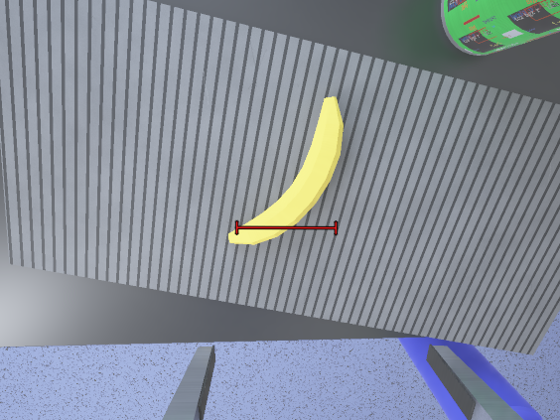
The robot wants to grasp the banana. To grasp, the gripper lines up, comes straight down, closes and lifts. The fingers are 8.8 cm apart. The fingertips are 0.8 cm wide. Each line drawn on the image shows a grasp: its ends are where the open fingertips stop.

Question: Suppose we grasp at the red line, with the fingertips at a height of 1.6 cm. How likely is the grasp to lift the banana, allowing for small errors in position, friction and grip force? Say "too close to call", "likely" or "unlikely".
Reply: unlikely
